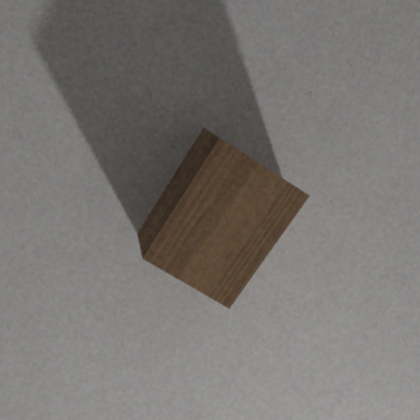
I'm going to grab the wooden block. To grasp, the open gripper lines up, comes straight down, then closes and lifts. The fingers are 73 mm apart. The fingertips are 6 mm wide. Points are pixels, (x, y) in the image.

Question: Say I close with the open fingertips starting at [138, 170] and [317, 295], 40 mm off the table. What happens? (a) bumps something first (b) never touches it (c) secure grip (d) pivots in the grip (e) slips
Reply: b
